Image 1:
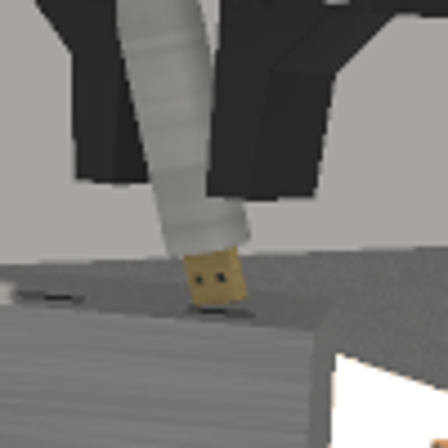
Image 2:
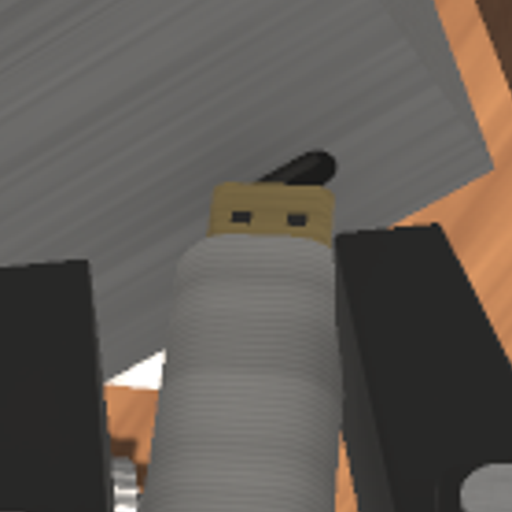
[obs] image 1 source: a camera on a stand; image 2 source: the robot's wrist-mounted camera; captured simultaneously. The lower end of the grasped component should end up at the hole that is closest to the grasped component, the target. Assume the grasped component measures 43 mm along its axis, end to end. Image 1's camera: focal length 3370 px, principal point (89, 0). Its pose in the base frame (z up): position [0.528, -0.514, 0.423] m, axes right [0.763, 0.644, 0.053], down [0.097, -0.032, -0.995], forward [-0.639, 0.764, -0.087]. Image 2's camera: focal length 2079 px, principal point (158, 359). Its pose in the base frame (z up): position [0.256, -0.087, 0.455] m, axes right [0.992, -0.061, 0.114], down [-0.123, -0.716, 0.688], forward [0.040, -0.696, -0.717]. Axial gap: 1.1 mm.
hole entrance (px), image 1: (219, 312)
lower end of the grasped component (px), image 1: (221, 302)
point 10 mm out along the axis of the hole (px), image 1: (224, 234)
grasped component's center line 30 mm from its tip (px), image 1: (171, 71)
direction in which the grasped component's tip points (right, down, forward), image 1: [0.21, 0.98, 0.03]
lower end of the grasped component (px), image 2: (273, 194)
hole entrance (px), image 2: (277, 190)
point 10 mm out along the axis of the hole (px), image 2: (301, 288)
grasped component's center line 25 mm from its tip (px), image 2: (238, 502)
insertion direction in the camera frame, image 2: [-0.11, -0.69, 0.72]
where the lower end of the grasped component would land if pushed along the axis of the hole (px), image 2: (271, 183)
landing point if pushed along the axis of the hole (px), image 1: (220, 311)

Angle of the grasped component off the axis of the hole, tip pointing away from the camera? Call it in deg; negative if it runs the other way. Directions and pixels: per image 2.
-5

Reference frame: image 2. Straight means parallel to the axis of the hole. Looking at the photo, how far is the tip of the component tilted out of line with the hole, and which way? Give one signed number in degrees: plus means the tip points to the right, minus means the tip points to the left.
15°

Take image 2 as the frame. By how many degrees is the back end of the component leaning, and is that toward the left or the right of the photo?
15°, toward the left.

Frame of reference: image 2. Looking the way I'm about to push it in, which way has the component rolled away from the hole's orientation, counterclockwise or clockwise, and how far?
Clockwise, 29°.

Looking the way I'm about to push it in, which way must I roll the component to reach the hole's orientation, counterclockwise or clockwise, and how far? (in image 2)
Counterclockwise, 29°.

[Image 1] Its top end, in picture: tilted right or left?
left

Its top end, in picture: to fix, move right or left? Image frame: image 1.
right
